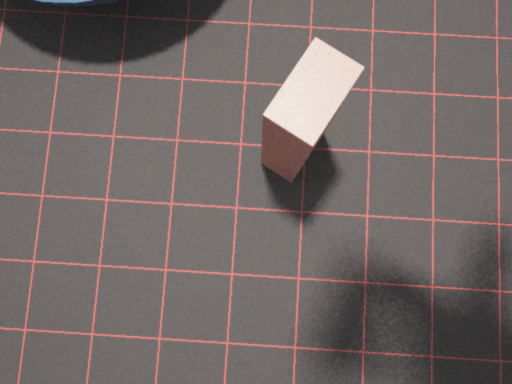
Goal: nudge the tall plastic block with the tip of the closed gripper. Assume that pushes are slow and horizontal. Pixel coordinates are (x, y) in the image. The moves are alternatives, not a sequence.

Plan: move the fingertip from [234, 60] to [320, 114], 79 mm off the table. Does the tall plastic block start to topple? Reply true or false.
true

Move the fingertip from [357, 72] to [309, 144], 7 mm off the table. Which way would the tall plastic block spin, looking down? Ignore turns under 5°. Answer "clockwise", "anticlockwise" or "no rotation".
clockwise

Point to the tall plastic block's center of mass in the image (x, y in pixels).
[300, 126]
